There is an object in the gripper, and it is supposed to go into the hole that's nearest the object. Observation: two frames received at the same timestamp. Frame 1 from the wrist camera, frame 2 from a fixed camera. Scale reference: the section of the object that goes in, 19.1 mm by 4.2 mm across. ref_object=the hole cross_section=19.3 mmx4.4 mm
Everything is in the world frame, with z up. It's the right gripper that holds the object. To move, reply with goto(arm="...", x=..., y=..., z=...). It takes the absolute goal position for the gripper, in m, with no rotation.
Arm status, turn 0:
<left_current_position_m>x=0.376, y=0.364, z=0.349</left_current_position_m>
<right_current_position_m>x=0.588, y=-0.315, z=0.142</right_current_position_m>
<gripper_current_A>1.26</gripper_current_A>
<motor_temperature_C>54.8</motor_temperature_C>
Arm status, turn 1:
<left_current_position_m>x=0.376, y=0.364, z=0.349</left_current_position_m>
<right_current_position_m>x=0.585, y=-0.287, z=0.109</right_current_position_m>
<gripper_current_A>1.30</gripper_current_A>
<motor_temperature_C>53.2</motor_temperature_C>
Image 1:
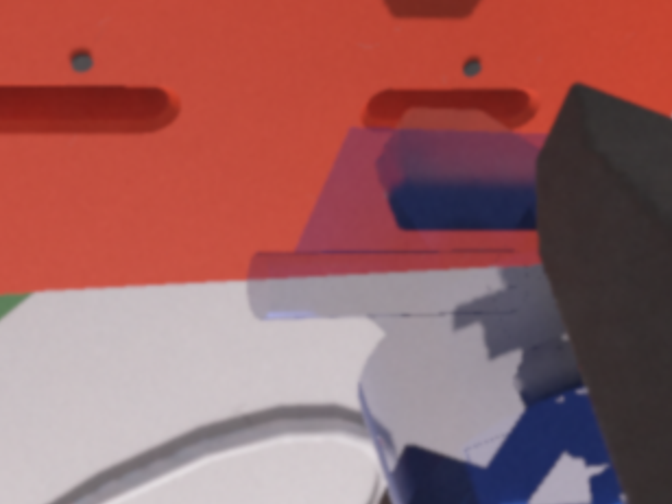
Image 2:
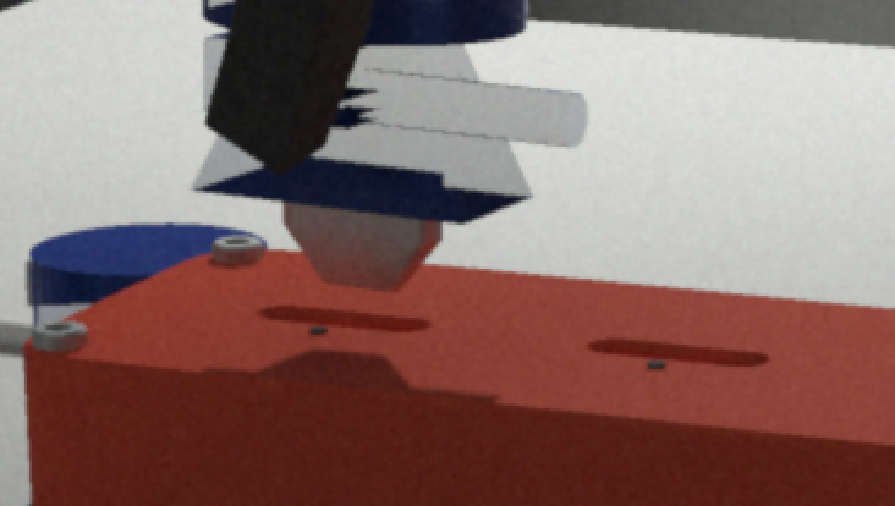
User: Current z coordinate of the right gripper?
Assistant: 0.109
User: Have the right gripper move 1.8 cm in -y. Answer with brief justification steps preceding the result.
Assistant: Now at x=0.585, y=-0.287, z=0.109
Move by x=0.000, y=-0.018, z=0.000
x: 0.585 + 0.000 = 0.585
y: -0.287 - 0.018 = -0.305
z: 0.109 + 0.000 = 0.109
Answer: goto(arm="right", x=0.585, y=-0.305, z=0.109)
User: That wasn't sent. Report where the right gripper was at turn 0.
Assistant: x=0.588, y=-0.315, z=0.142
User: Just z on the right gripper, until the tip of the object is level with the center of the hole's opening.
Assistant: goto(arm="right", x=0.585, y=-0.287, z=0.104)
